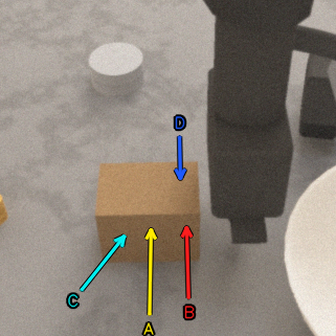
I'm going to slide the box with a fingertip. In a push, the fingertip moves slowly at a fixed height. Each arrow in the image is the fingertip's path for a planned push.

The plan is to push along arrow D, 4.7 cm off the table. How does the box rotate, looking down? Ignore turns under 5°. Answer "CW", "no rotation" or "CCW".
CW
